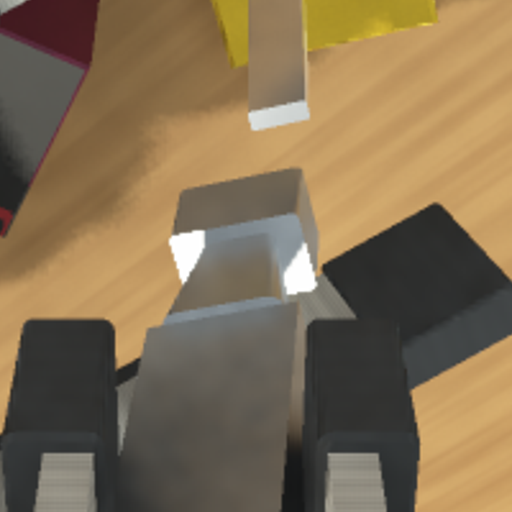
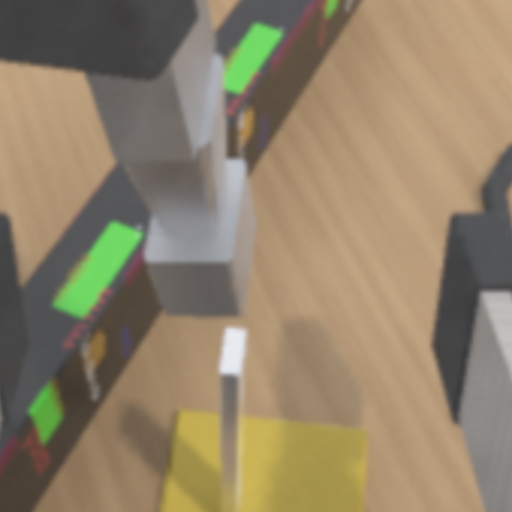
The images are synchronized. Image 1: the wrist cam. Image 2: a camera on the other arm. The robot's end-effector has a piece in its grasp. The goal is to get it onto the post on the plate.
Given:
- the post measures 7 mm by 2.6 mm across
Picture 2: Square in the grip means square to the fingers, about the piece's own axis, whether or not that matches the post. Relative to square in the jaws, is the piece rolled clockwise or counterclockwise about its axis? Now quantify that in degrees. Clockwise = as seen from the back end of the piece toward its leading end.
15 degrees counterclockwise
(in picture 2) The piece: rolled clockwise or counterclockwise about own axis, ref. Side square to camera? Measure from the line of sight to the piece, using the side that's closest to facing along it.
Clockwise
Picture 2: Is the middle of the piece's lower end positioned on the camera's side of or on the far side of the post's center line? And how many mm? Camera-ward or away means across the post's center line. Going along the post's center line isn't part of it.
2.6 mm to the camera's side
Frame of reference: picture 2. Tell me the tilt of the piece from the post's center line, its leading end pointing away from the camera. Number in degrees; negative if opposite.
1
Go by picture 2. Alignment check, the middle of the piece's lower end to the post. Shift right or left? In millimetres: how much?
2.6 mm right
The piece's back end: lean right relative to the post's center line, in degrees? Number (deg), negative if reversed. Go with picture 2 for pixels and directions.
-8
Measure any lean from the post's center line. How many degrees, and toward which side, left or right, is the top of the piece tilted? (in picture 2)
8 degrees, left
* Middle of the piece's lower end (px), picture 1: (250, 214)
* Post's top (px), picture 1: (279, 115)
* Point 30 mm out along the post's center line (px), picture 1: (282, 274)
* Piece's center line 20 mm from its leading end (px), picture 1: (236, 312)
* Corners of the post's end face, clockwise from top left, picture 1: (247, 112), (305, 100), (310, 118), (252, 131)
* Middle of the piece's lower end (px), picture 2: (211, 268)
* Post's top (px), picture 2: (232, 350)
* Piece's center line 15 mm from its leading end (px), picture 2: (188, 180)
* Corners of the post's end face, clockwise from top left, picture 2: (226, 327), (245, 329), (239, 374), (219, 372)
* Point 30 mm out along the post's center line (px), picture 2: (234, 199)
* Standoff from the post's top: 21.4 mm
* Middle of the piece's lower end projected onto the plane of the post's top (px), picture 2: (213, 368)
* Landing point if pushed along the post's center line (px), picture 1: (250, 105)
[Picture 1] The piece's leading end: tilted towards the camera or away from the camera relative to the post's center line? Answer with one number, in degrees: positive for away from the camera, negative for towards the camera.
7
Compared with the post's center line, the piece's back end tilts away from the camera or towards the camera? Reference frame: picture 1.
Towards
